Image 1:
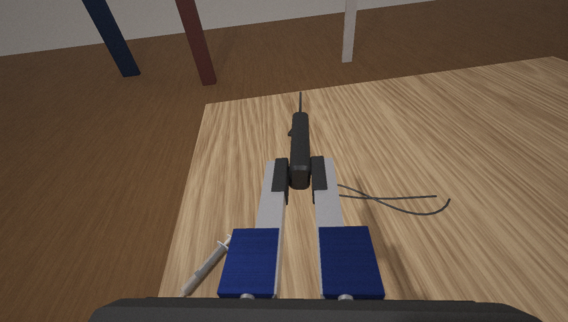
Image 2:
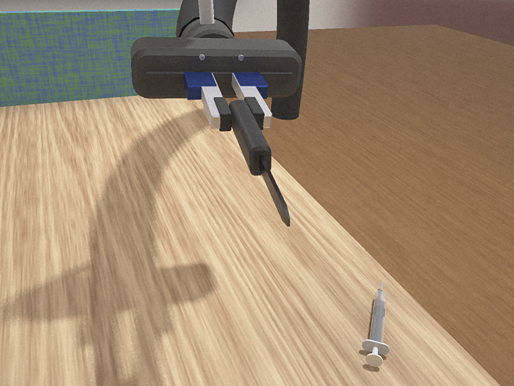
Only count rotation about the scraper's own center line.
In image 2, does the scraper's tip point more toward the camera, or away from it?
Toward
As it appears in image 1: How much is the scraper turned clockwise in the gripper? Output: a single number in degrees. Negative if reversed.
6
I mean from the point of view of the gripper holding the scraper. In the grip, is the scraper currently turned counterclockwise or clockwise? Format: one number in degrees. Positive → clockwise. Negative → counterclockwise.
6
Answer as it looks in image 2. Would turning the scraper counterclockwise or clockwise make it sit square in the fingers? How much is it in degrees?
Clockwise, 6°
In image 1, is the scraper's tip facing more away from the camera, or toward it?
Away
